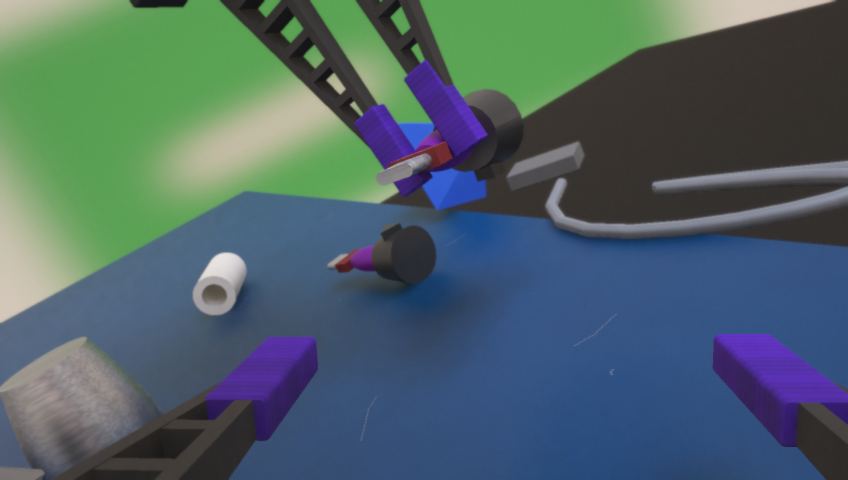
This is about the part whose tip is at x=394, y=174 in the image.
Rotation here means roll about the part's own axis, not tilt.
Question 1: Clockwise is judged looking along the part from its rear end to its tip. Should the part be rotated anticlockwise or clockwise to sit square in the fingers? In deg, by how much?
clockwise, 15°

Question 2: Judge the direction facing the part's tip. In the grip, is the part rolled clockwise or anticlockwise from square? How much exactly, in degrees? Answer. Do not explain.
clockwise, 15°

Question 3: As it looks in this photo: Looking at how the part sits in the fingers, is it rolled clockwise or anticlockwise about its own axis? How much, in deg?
clockwise, 15°

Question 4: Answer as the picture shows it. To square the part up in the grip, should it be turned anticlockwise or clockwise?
anticlockwise
